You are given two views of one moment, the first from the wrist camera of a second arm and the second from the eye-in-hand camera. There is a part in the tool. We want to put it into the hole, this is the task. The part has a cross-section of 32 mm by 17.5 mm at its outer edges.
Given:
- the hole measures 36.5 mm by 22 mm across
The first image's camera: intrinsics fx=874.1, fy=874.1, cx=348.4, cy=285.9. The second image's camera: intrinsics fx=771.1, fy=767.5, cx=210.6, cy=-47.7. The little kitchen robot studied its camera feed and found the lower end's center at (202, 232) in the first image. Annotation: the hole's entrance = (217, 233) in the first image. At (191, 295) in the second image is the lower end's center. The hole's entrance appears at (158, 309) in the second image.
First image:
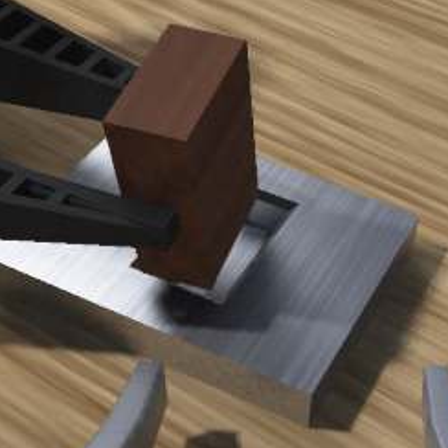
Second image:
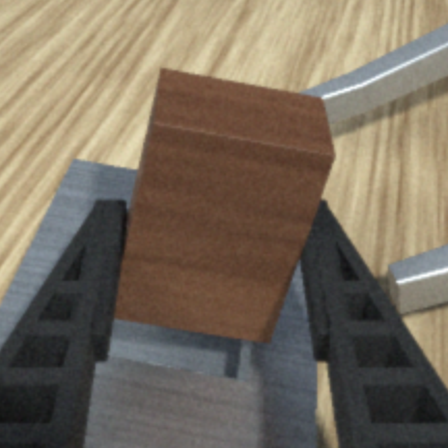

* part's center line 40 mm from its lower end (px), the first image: (182, 106)
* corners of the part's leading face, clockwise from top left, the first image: (194, 178), (258, 194), (211, 291), (141, 272)
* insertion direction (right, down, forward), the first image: [-0.08, 0.67, 0.74]
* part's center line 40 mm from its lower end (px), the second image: (235, 141)
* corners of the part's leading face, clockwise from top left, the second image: (119, 250), (264, 274), (269, 344), (109, 318)
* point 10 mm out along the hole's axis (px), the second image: (162, 273)
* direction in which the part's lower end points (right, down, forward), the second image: [-0.21, 0.89, 0.40]
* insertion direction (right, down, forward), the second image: [-0.10, 0.92, 0.38]
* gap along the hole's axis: 6 mm
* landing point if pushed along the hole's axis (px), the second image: (188, 316)
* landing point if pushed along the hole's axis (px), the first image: (203, 249)
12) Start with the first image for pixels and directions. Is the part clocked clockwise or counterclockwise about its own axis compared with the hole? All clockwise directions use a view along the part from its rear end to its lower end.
counterclockwise
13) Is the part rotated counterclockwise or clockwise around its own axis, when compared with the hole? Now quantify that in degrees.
counterclockwise, 8°
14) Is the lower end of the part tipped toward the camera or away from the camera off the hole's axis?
away
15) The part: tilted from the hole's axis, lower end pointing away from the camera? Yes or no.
yes
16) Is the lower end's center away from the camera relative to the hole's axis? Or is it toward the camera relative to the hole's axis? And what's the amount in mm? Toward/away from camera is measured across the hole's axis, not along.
toward, 5 mm
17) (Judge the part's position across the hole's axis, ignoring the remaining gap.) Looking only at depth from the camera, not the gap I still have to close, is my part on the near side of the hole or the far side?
It's on the near side.
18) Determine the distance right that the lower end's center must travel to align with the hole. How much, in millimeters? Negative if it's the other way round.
4
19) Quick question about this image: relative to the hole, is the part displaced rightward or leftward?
It's displaced leftward.
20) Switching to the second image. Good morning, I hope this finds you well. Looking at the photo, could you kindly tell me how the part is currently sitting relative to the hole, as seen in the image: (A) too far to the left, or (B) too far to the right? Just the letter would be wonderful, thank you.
B
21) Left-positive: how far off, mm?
-6 mm
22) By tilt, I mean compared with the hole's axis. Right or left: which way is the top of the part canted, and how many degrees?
Right, 6 degrees
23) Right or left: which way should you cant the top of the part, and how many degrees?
Left, 6 degrees
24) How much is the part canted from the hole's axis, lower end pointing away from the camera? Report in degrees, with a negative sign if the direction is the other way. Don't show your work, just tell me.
1
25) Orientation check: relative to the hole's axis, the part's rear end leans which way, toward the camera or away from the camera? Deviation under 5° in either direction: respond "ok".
ok
